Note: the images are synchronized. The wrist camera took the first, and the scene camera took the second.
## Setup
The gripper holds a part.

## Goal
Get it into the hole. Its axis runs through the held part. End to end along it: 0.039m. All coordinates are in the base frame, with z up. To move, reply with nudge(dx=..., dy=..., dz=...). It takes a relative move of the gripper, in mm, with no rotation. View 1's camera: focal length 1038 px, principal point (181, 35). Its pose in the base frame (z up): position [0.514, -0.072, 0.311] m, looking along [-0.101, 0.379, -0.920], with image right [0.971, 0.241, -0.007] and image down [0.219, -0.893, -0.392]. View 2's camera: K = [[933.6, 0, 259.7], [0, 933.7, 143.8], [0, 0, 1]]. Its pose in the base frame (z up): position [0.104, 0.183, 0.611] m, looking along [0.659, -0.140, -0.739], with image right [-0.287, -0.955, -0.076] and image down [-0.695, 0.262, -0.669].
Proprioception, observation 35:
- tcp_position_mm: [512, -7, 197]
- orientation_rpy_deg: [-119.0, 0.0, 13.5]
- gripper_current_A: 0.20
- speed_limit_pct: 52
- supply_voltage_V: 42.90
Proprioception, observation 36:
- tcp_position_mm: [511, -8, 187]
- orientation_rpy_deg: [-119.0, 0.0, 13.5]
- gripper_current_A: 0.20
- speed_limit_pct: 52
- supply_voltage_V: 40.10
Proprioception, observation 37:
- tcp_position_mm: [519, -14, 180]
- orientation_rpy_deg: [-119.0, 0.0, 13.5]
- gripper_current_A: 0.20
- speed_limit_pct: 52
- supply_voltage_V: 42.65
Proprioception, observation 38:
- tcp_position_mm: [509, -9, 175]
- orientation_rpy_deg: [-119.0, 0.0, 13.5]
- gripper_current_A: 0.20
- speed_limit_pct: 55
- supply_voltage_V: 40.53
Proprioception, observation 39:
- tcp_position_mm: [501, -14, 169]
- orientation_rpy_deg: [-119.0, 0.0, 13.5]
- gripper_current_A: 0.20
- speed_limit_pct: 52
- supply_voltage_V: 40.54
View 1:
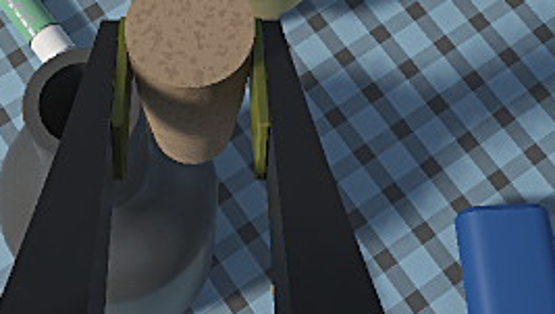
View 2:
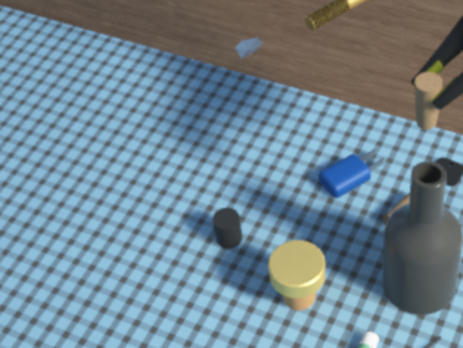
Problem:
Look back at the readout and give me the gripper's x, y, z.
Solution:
[501, -14, 169]

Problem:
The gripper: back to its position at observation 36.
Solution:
nudge(dx=10, dy=6, dz=18)

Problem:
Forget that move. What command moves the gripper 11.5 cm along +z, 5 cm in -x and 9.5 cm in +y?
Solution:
nudge(dx=-50, dy=95, dz=115)
